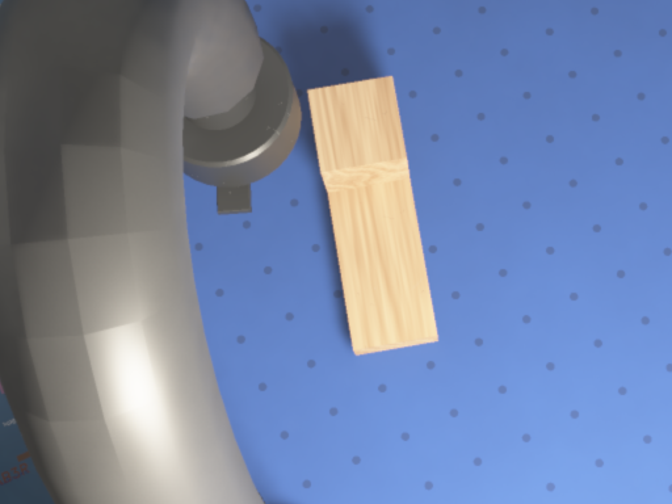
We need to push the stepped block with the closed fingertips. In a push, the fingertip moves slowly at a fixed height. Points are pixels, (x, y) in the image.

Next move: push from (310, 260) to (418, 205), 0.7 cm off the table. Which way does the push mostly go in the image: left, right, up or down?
right

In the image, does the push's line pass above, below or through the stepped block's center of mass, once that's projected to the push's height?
Below it

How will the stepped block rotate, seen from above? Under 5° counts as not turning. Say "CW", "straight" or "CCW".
CCW
